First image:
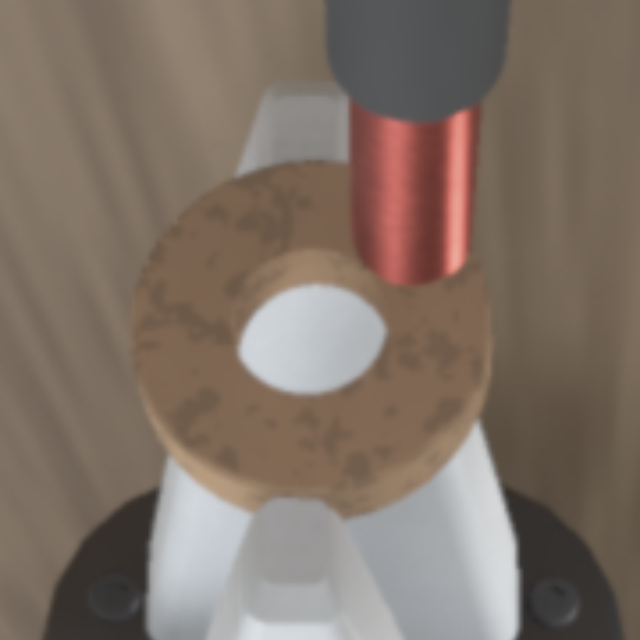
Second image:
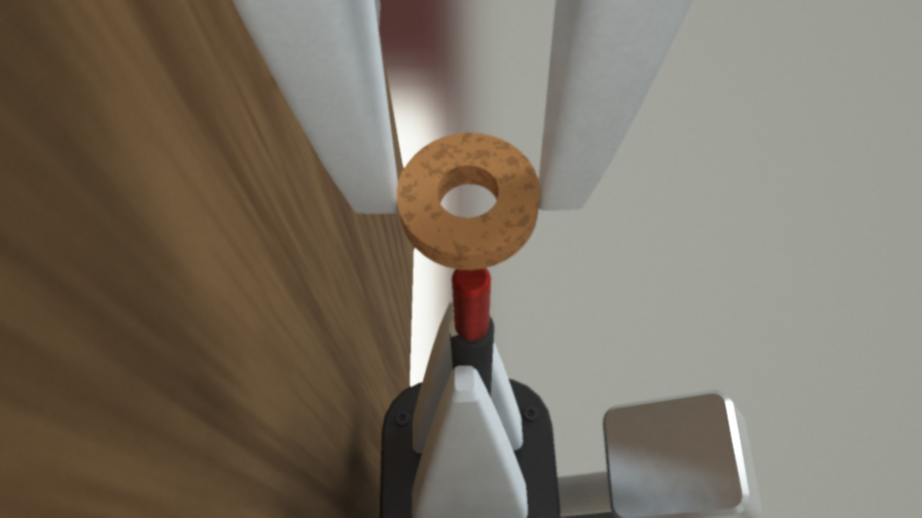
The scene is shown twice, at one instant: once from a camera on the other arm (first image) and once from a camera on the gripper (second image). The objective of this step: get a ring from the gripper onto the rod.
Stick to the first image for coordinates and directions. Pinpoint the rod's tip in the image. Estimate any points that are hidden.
(411, 237)

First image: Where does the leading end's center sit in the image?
(309, 320)

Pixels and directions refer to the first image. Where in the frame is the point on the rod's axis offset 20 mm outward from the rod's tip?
(407, 386)

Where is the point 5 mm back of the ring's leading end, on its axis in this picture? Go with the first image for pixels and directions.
(315, 354)

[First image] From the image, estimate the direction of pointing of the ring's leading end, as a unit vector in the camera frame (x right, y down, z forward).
[-0.05, -0.45, -0.89]

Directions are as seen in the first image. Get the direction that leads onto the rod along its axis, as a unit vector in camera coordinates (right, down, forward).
[-0.01, -0.47, -0.88]

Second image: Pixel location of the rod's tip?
(471, 277)

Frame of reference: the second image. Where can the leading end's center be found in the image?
(469, 209)

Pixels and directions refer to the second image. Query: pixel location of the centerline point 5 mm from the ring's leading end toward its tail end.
(467, 191)

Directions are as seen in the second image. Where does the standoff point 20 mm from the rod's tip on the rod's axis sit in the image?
(470, 207)

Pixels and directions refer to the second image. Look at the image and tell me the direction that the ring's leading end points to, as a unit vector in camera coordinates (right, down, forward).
[0.04, 0.45, 0.89]

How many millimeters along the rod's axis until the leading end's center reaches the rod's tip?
11 mm

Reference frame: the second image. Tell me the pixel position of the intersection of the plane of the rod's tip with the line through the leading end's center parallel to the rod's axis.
(469, 246)

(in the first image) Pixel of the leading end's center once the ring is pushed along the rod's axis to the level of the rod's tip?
(304, 233)

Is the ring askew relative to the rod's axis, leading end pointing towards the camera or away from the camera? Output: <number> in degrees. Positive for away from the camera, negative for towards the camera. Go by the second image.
2

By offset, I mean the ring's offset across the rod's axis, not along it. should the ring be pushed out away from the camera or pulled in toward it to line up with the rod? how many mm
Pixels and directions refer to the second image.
pulled in toward the camera, 6 mm

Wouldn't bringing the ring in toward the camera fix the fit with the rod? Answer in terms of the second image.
Yes
